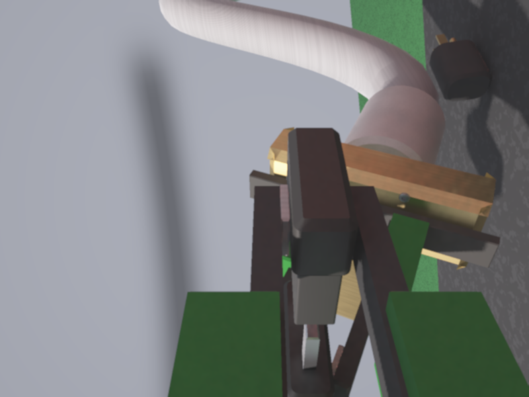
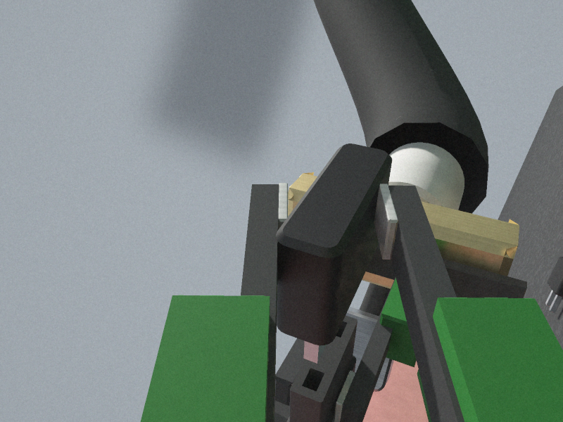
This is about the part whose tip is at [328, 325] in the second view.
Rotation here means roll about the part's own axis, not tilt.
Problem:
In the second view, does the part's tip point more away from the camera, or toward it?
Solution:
Away

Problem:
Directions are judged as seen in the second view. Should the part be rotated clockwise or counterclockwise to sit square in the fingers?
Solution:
Counterclockwise

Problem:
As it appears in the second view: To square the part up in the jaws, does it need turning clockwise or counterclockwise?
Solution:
Counterclockwise

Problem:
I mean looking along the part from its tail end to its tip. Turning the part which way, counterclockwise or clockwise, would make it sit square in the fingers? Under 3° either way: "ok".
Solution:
Counterclockwise
